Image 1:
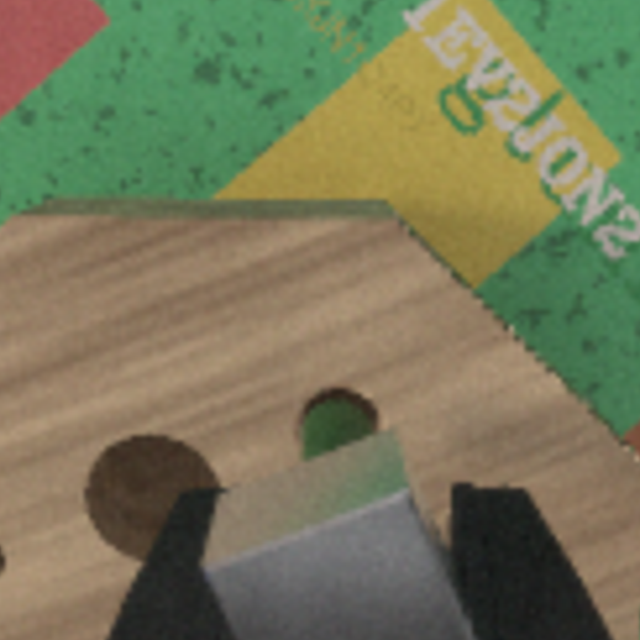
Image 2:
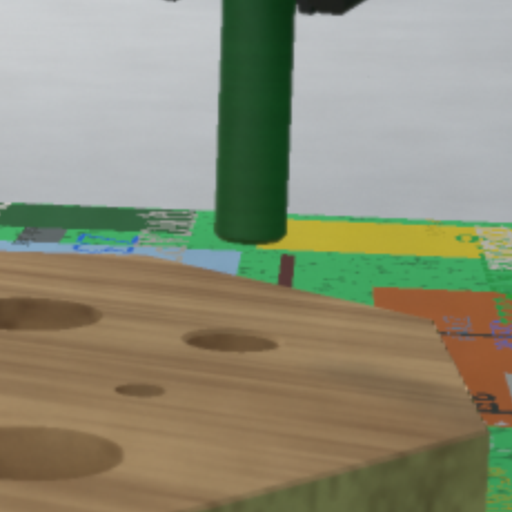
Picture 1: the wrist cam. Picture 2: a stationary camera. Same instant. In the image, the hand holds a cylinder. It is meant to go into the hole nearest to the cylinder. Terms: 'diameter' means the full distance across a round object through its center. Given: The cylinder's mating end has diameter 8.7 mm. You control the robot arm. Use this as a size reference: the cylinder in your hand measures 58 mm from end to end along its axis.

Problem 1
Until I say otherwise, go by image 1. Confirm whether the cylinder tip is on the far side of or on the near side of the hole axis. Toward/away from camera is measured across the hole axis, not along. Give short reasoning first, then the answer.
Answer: Image 1: tip at [336, 432], hole at [339, 429]
Image 2: tip at [249, 239], hole at [232, 339]
Let g be the gap along the axis, d the offset away from image 1's camera, and s the offset to the right in image 1
s ≈ -0.4 mm
In image 1 it looks 0.3 mm out along the axis: 0.27 g + 0.96 d = 0.3
In image 2 it looks 12.3 mm out along the axis: 0.97 g - 0.18 d - 0.15 s = 12.3
Solving: g = 12.0 mm, d = -3.1 mm
=> Near side
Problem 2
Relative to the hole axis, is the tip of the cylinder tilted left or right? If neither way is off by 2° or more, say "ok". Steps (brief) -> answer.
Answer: Tip at [336, 432]
50 mm back along its center line: [344, 586]
If it were straight, that would be at [344, 586]
The difference has a component of 0.0 px left
At about 11.64 px/mm, that's 0.0 / 11.64 = 0.0 mm
Its rear end leans asin(0.0 / 50) = 0° that way
=> ok
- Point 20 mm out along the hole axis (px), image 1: [342, 474]
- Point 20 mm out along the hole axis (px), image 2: [238, 176]
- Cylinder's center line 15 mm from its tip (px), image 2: [254, 116]
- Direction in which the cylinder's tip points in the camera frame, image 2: [-0.01, 0.98, 0.19]
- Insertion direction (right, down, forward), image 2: [-0.01, 0.98, 0.19]
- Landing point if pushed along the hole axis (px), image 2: [246, 335]
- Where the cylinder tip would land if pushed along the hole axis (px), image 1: [335, 408]
